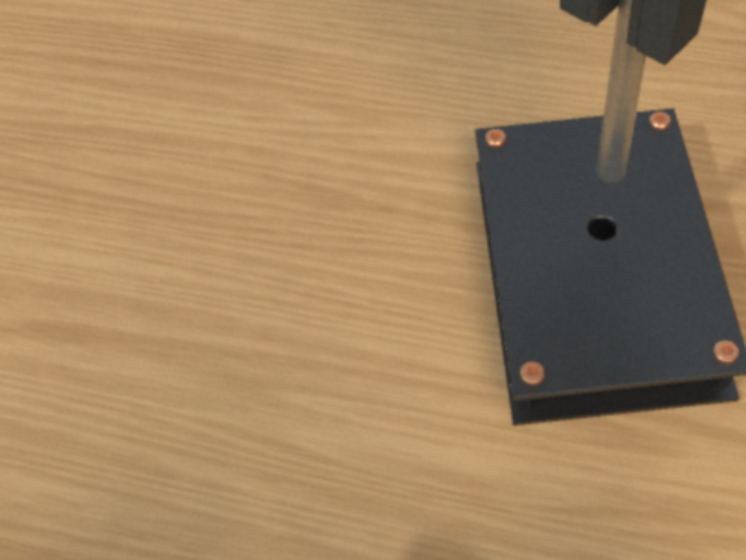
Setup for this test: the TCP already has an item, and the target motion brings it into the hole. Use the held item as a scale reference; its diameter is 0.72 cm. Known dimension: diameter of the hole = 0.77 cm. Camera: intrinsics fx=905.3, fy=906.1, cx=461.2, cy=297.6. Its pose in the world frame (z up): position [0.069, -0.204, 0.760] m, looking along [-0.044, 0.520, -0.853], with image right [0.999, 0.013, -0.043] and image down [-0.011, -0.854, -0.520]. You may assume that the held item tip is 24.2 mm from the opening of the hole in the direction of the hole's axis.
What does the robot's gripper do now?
It's lined up and straight, so slide it straight in.

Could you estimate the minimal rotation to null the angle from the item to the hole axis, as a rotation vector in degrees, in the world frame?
[0, 0, 0]

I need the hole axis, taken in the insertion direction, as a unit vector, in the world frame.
[0.00, 0.00, -1.00]

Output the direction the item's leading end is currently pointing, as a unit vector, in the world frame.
[0.00, 0.00, -1.00]
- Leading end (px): [610, 170]
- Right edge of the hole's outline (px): [616, 230]
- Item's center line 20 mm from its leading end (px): [619, 114]
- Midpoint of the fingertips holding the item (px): [627, 20]
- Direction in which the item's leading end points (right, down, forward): [0.04, 0.52, 0.85]
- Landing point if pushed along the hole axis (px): [602, 228]
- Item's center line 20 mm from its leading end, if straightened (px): [619, 114]
